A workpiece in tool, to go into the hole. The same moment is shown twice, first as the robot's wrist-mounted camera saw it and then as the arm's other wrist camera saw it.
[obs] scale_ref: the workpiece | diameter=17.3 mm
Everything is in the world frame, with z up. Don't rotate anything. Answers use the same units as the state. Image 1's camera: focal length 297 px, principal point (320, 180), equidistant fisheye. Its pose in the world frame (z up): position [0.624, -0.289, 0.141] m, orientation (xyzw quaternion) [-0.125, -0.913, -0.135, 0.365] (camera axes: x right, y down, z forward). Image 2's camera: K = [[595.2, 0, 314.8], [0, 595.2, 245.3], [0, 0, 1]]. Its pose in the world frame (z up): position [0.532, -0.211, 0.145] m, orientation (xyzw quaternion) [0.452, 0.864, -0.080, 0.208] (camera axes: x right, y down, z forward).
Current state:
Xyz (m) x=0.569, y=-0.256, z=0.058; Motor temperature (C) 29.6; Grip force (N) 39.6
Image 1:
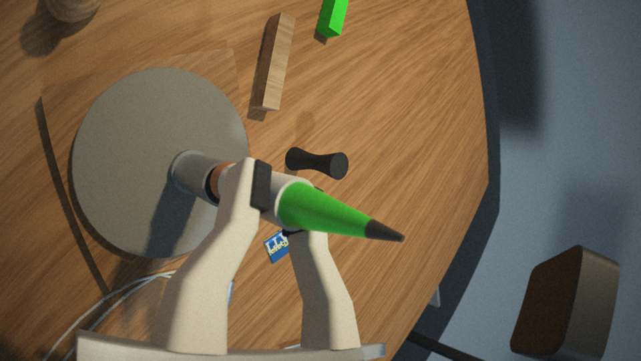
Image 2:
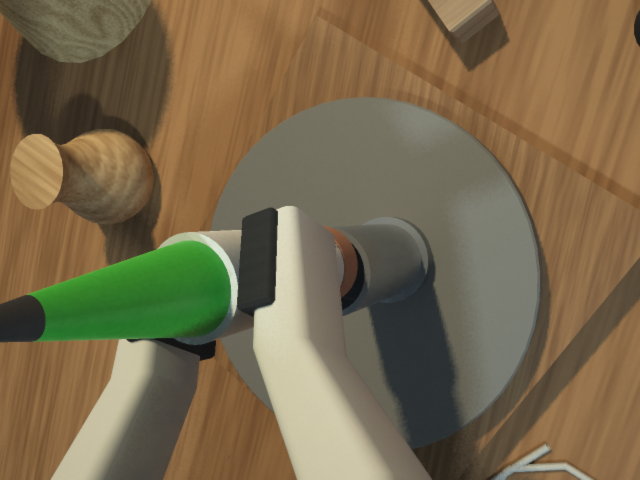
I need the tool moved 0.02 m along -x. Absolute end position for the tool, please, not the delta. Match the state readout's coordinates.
x=0.549, y=-0.256, z=0.058
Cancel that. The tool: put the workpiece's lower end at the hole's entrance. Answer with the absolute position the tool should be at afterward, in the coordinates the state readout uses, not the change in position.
x=0.570, y=-0.255, z=0.057
